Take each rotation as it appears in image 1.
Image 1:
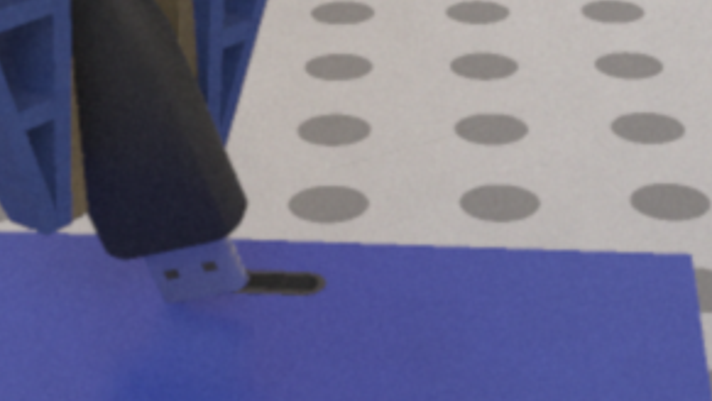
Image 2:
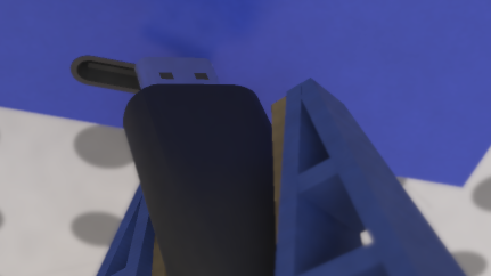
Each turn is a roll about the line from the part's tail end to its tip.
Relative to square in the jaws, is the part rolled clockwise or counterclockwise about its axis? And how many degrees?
30 deg counterclockwise

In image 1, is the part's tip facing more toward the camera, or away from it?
away

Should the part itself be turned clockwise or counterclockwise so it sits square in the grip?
clockwise
